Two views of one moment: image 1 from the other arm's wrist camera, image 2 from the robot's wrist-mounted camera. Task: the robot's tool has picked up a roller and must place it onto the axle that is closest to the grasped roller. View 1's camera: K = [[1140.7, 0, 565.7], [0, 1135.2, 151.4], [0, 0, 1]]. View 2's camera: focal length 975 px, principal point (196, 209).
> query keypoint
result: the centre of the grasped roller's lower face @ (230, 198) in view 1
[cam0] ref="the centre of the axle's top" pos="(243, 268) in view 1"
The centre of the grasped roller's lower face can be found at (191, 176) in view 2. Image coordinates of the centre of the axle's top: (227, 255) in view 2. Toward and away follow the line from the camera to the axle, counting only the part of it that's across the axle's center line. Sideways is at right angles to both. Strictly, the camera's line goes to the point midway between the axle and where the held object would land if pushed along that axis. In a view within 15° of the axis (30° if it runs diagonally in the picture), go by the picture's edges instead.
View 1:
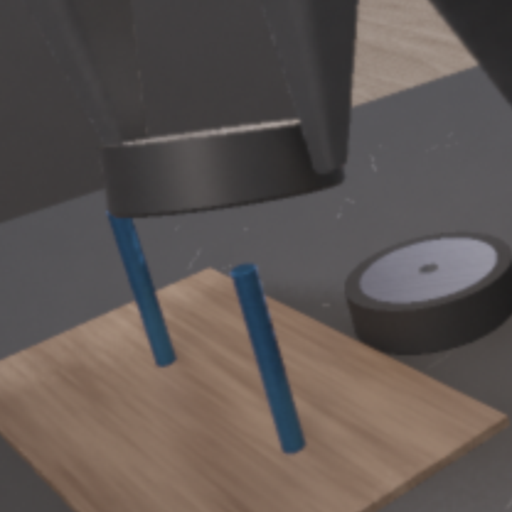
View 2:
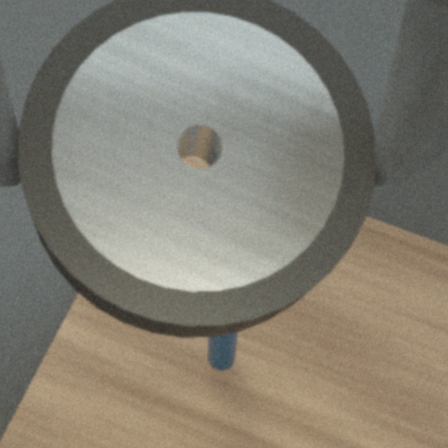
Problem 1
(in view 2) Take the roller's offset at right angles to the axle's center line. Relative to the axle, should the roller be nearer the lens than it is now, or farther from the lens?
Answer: Nearer
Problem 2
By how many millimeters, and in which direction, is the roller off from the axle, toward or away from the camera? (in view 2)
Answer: 3.3 mm away from the camera
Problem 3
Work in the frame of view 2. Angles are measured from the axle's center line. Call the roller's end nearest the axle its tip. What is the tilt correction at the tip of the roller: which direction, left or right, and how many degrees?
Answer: Right, 5°
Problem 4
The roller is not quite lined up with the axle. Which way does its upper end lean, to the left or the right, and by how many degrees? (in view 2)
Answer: To the right, 5°
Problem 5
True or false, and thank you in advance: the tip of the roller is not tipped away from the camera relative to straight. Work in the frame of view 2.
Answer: False
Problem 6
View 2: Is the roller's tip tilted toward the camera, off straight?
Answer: No.
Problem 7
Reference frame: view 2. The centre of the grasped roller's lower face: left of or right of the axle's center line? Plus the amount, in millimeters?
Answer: 5.4 mm left
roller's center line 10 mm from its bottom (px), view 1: (223, 146)
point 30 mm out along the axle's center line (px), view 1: (203, 129)
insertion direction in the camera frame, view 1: [0.16, 0.93, 0.34]
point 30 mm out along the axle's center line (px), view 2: (234, 146)
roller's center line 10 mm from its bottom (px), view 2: (197, 154)
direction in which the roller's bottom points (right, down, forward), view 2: [-0.08, 0.24, 0.97]
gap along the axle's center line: 17.2 mm
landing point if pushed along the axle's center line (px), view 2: (192, 234)
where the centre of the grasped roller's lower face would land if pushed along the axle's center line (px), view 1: (253, 277)
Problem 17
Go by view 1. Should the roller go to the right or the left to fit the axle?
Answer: It should go to the left.
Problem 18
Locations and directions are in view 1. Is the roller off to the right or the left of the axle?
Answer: It's off to the right.
